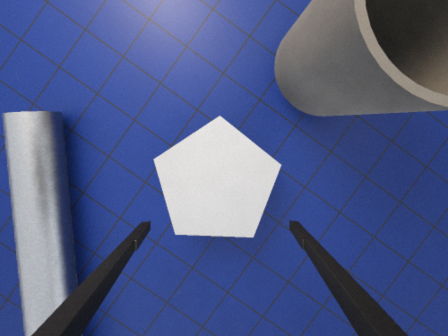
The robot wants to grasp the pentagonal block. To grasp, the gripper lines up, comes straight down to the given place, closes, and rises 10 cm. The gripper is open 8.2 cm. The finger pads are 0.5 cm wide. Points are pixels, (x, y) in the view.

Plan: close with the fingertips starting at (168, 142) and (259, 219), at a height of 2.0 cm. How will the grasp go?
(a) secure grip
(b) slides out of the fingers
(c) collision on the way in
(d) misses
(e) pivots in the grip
a
